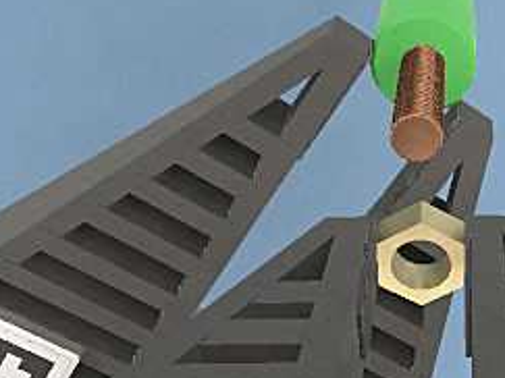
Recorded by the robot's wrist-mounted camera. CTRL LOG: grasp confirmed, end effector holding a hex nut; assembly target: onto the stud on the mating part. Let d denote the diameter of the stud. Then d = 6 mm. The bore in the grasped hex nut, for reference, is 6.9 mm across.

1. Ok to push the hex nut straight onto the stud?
No. Shift the hex nut 1.6 mm to the left and 12.4 mm nearer to the camera. Then push it straight on.
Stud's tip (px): (416, 139)
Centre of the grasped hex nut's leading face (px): (422, 240)
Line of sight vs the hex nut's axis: 33°
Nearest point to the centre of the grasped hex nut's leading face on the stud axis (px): (415, 144)
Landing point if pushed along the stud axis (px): (423, 235)
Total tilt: 0°
